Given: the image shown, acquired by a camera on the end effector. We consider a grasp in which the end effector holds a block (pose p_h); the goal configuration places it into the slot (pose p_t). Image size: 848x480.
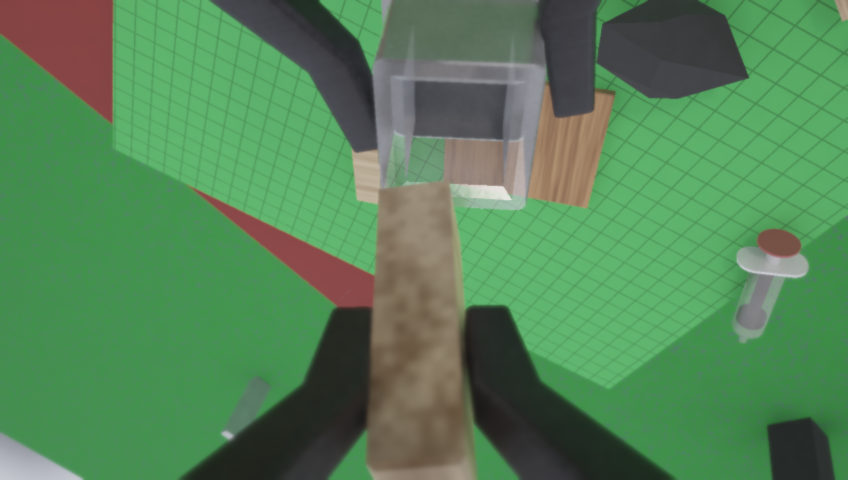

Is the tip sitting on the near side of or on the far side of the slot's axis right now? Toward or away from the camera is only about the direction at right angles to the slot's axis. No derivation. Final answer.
Far side
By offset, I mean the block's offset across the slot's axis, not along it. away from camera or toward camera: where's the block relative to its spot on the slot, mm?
away from camera, 17.6 mm
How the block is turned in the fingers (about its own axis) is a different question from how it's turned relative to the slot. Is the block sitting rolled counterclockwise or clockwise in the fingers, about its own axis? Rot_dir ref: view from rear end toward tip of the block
Counterclockwise
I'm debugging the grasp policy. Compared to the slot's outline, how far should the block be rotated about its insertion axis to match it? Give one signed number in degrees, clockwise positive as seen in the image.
9°
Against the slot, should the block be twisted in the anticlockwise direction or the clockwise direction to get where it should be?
clockwise
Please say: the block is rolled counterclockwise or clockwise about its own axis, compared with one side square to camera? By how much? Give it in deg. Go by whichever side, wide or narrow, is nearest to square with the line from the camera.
9 degrees counterclockwise
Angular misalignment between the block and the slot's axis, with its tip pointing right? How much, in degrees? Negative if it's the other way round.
-5
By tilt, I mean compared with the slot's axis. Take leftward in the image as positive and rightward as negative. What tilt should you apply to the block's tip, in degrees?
-5°
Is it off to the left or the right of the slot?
left
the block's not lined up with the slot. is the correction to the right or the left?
to the right
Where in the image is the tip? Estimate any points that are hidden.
(421, 213)
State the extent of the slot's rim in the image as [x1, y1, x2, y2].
[401, 85, 515, 192]
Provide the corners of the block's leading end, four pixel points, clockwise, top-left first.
(384, 188), (444, 180), (455, 236), (399, 243)
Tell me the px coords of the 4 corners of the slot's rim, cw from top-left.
(401, 85), (515, 90), (503, 192), (404, 187)
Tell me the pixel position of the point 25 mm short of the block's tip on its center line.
(422, 315)
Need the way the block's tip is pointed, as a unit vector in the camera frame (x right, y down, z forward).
[-0.01, -0.74, 0.68]
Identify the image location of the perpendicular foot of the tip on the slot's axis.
(455, 146)
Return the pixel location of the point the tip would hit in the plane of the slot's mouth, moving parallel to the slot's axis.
(421, 209)
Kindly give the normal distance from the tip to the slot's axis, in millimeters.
18.3
